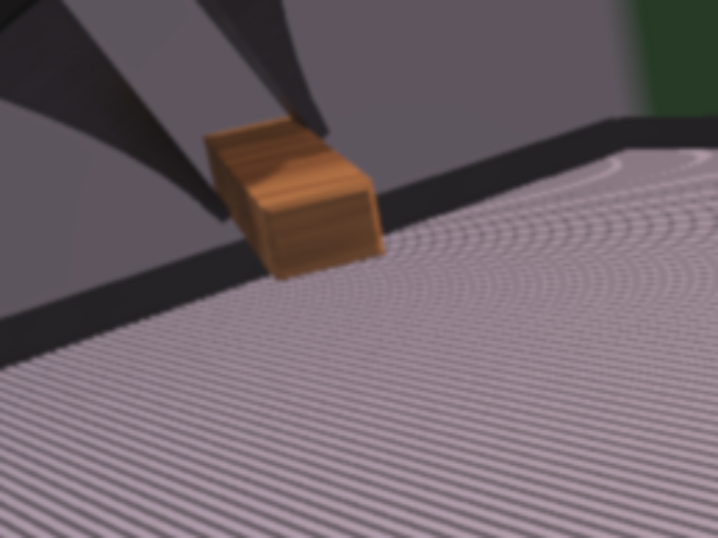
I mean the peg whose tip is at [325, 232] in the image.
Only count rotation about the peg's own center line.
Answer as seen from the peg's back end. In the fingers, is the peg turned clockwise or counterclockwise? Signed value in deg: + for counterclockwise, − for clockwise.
27

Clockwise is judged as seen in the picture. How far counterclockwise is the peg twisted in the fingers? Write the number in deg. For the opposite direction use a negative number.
-27
